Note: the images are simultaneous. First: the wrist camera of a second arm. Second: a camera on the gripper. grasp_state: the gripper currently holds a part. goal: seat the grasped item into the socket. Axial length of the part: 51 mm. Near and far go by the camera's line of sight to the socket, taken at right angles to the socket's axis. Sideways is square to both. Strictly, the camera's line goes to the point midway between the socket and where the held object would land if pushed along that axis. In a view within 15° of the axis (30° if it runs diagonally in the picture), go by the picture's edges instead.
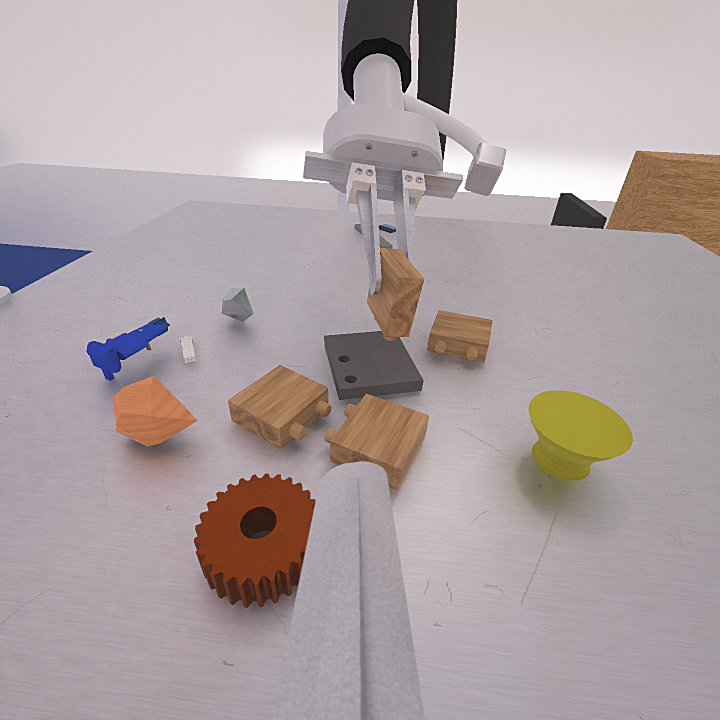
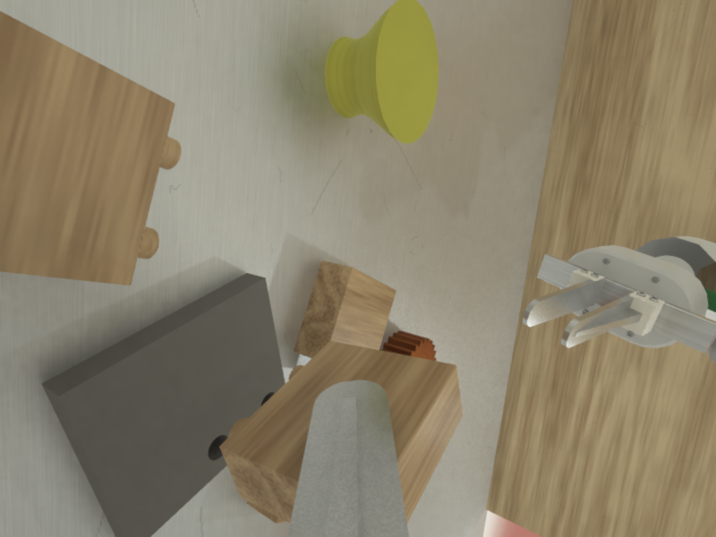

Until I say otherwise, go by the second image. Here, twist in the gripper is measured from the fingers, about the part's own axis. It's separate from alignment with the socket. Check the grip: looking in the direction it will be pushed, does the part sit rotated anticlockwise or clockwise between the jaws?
It sits rotated anticlockwise between the jaws.

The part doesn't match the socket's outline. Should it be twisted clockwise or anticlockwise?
clockwise

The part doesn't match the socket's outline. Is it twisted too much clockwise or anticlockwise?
anticlockwise

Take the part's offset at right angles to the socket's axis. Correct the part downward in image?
Yes

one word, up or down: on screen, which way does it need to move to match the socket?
down

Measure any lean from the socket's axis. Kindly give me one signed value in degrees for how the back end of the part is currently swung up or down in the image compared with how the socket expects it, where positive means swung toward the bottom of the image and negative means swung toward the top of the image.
-5°

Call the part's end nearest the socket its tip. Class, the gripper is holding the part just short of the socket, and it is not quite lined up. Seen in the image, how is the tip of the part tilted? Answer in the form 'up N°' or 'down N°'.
down 5°

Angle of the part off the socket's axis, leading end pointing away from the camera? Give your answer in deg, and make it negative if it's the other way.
5

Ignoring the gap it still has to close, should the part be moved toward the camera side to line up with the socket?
No

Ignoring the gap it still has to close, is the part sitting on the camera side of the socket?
Yes
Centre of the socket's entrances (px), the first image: (347, 368)
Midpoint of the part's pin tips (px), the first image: (384, 328)
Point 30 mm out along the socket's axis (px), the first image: (348, 333)
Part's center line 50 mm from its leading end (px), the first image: (399, 263)
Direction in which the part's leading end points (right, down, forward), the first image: [-0.16, 0.81, 0.57]
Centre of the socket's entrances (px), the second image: (245, 424)
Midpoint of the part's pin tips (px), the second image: (270, 403)
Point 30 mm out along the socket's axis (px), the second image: (306, 456)
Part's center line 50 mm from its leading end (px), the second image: (421, 452)
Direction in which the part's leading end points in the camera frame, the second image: [-0.83, -0.06, 0.56]
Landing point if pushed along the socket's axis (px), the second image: (211, 375)
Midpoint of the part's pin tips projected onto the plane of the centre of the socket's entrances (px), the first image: (381, 358)

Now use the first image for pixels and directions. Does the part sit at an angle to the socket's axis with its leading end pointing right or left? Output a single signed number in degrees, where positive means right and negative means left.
-7

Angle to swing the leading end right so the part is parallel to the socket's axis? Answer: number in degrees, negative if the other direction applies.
7
